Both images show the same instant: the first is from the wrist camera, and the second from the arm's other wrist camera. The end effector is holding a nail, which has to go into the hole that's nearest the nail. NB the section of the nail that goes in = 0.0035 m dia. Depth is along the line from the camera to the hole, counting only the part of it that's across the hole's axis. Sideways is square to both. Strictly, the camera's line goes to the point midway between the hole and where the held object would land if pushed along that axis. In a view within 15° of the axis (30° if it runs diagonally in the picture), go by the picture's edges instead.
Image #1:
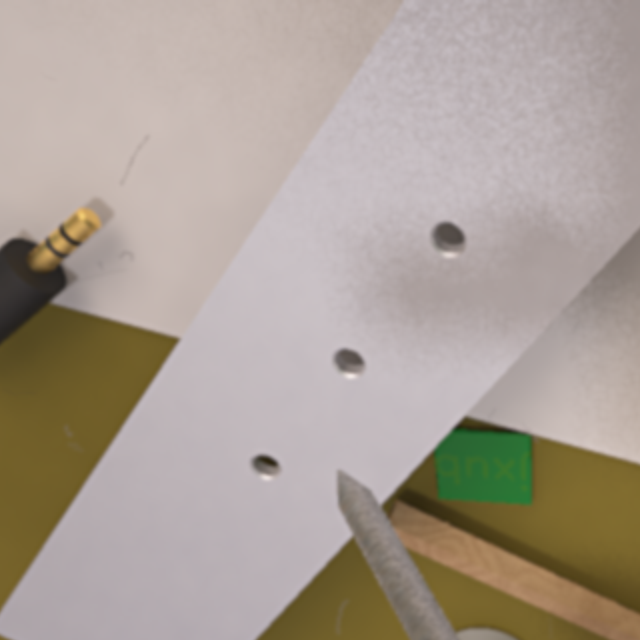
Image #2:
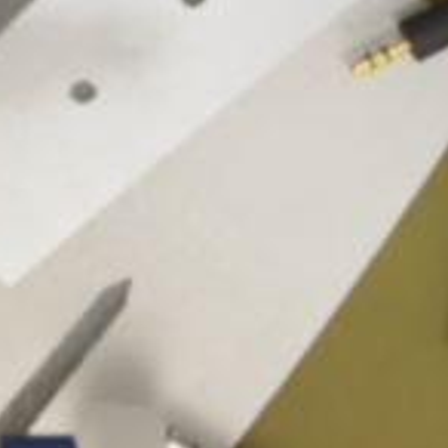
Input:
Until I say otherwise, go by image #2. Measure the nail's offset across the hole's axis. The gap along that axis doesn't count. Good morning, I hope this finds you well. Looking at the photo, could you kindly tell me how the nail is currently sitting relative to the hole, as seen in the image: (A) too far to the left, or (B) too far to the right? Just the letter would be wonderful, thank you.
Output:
B
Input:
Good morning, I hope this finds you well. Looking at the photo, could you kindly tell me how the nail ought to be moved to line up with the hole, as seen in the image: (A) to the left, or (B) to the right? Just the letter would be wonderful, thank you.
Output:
A
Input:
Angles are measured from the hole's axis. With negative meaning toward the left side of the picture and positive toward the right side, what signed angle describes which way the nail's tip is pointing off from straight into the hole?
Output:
+29.0°
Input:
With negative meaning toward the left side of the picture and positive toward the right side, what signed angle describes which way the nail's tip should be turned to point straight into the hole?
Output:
-29.0°
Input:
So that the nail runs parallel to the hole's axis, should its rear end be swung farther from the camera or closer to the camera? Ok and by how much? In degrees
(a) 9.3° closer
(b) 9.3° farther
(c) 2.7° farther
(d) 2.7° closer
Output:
b
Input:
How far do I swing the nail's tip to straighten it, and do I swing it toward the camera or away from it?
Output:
9.3°, toward the camera
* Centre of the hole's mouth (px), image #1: (448, 239)
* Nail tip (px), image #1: (339, 471)
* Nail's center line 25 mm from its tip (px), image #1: (431, 633)
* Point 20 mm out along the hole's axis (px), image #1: (423, 307)
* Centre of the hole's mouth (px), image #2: (83, 92)
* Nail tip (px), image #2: (130, 277)
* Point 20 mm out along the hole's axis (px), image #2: (92, 145)
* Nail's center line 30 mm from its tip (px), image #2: (8, 429)
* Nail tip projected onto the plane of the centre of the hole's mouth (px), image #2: (95, 92)
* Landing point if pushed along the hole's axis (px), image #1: (432, 239)
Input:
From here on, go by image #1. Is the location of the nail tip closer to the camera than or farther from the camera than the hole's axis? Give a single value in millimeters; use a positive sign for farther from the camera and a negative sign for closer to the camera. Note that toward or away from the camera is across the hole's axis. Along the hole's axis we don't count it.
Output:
1.1
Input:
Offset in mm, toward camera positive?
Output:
-1.1 mm
